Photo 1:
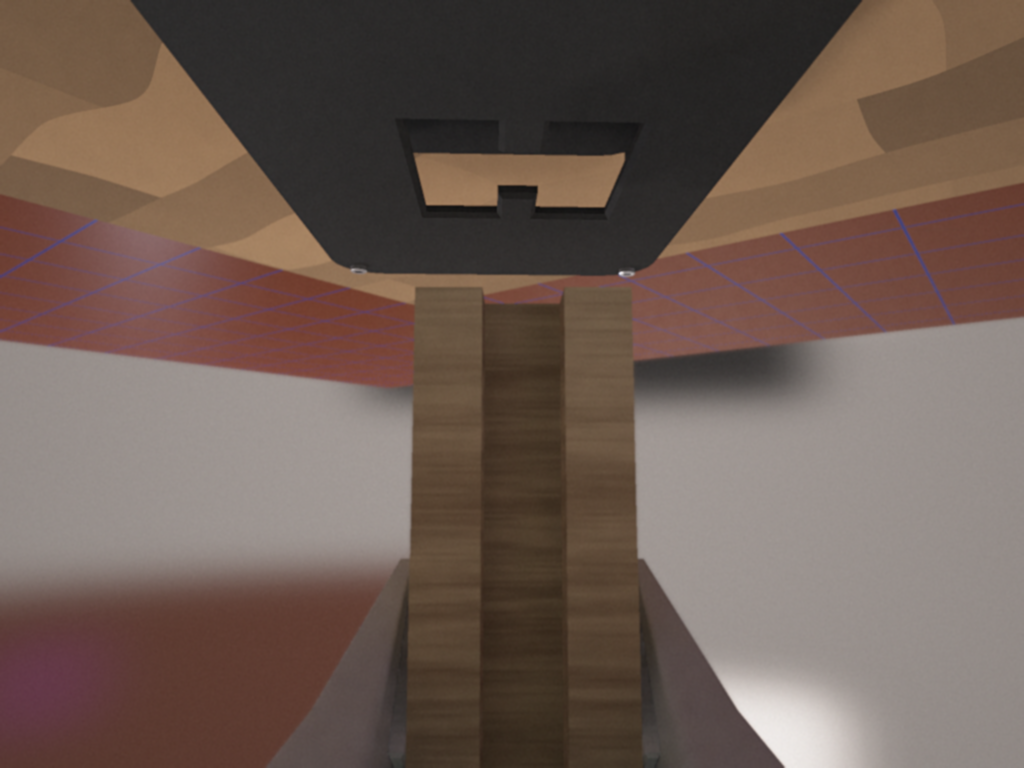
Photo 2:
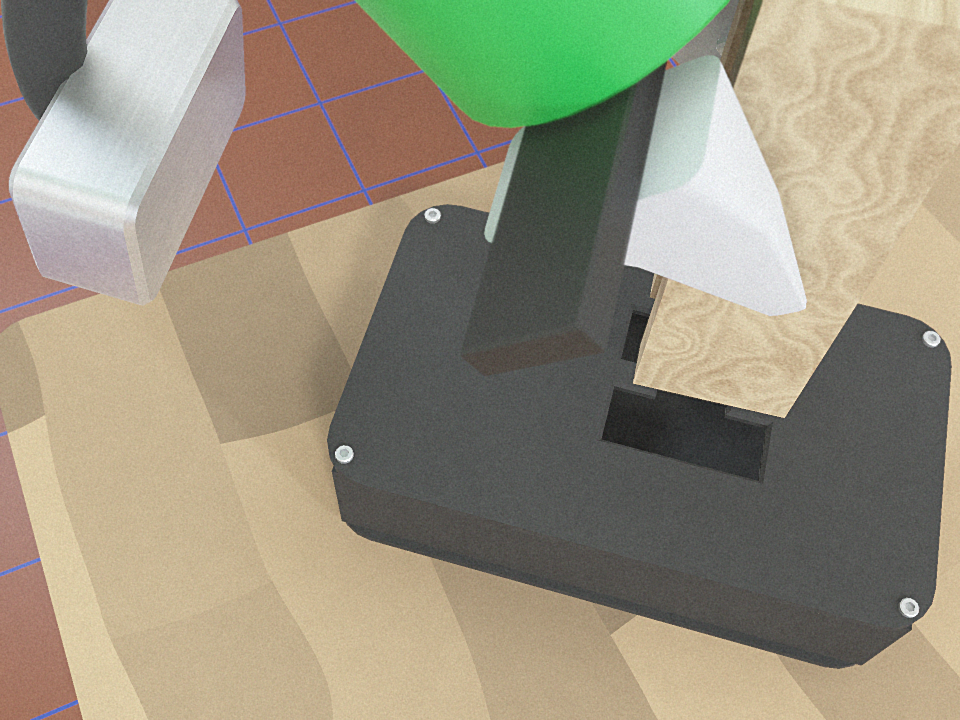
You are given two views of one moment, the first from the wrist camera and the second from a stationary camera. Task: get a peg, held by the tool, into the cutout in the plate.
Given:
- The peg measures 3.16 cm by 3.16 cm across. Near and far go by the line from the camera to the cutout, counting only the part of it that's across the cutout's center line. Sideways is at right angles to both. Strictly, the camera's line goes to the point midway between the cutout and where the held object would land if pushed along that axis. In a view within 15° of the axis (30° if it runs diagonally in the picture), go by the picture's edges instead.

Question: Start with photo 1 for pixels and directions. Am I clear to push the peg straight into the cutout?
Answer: Yes. It's lined up and straight, so guide it straight in.
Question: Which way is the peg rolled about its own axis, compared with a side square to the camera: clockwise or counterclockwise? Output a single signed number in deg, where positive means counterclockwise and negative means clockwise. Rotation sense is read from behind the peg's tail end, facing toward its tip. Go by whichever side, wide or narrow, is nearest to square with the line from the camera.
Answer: -1
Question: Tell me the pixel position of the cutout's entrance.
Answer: (519, 177)
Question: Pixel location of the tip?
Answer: (521, 312)
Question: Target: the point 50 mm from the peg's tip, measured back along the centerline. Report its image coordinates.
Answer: (522, 617)
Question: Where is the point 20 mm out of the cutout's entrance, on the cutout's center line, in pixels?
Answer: (519, 289)
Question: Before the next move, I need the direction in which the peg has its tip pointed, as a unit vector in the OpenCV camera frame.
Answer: [0.00, -0.99, 0.13]
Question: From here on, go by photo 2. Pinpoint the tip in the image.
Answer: (718, 336)
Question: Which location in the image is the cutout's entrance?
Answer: (694, 390)
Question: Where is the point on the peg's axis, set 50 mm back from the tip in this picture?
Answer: (783, 190)
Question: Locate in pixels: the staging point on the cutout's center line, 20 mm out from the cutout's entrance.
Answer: (713, 347)
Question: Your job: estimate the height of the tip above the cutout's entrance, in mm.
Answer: 24.0 mm
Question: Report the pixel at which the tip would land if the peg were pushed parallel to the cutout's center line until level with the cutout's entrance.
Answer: (694, 388)
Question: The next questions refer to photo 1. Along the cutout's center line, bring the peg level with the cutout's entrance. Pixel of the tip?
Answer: (521, 178)
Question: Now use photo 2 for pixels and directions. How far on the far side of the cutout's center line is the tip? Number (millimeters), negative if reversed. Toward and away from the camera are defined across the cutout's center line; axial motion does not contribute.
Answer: 0.4
